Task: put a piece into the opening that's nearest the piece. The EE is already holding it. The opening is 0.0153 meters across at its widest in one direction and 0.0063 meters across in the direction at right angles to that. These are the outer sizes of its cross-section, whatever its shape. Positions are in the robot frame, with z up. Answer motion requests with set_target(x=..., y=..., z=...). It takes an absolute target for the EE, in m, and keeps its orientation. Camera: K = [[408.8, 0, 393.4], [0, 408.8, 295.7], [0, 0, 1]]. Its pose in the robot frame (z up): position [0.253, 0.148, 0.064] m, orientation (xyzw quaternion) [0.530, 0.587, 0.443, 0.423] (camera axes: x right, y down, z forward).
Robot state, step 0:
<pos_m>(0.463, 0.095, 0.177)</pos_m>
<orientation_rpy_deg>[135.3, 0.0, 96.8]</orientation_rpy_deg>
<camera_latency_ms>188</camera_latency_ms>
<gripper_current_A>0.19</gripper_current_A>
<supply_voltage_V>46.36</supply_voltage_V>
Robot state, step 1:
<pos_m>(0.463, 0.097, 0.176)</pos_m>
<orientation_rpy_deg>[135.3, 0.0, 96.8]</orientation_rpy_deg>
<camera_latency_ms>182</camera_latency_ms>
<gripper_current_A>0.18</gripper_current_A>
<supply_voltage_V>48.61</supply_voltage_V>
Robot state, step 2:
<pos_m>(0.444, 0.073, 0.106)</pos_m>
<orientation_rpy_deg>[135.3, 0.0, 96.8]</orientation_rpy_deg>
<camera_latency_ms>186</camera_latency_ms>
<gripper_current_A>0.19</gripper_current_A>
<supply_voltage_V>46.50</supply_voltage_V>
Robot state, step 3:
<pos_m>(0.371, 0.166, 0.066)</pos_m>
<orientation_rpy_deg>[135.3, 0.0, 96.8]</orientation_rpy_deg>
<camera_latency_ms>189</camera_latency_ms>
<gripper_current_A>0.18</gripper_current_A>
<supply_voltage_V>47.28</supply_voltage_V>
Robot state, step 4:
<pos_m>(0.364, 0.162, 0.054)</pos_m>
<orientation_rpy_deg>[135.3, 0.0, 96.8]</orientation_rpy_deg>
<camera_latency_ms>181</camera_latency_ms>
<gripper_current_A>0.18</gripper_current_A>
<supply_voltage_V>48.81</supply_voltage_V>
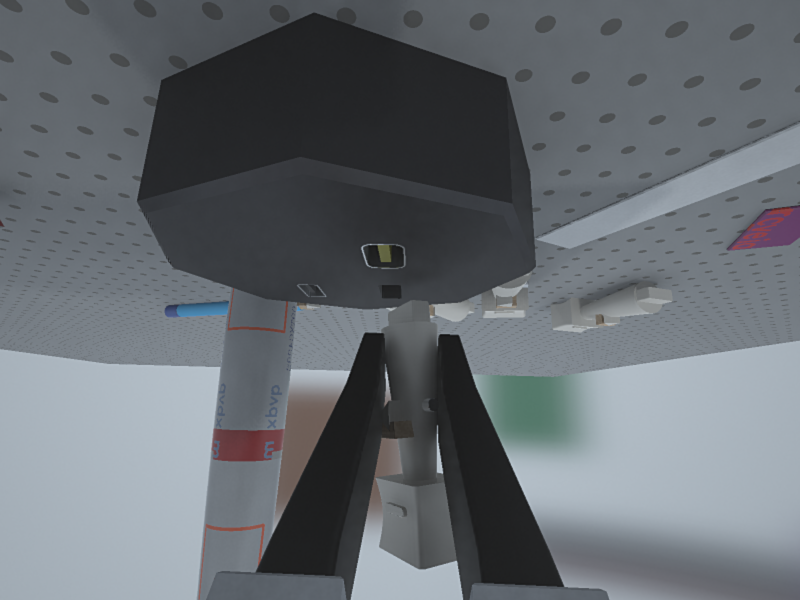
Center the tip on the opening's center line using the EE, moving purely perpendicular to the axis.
set_target(x=0.368, y=0.157, z=0.054)
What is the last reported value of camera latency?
181 ms
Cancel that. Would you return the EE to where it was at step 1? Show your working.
Now at (0.364, 0.162, 0.054)
Move by (0.099, -0.065, 0.122)
x: 0.364 + 0.099 = 0.463
y: 0.162 - 0.065 = 0.097
z: 0.054 + 0.122 = 0.176
Final answer: set_target(x=0.463, y=0.097, z=0.176)
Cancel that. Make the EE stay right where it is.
set_target(x=0.364, y=0.162, z=0.054)
